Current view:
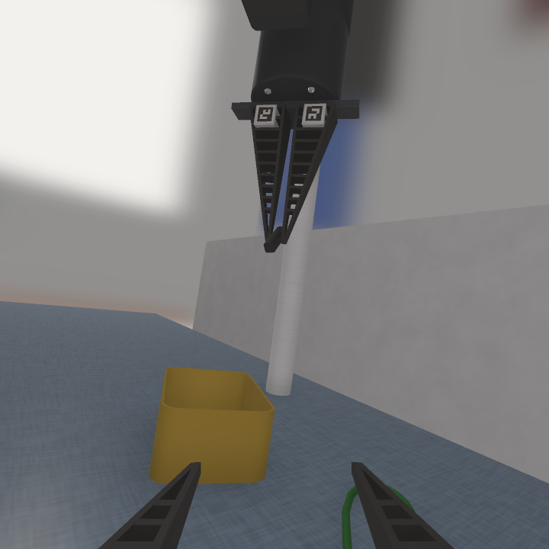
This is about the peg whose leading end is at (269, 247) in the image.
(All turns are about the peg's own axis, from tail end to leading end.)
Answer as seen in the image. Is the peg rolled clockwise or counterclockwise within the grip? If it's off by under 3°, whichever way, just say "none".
counterclockwise
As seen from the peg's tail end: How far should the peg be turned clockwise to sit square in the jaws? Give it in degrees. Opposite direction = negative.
-11
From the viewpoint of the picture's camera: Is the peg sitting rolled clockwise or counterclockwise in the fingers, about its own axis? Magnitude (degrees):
counterclockwise, 11°
